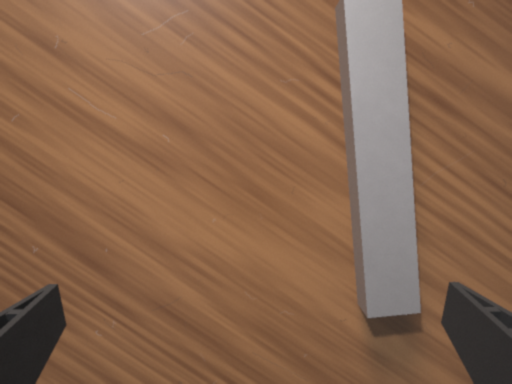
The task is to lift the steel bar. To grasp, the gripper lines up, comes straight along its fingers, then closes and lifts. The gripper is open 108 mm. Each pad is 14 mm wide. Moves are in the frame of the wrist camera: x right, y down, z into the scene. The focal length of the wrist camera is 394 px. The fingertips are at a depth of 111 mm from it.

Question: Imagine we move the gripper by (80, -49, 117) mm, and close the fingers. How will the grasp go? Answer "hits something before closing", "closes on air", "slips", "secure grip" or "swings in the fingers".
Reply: secure grip

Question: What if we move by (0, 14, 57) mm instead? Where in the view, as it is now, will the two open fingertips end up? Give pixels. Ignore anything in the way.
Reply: (128, 299) and (380, 298)

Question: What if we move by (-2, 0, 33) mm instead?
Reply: (100, 278) and (395, 277)
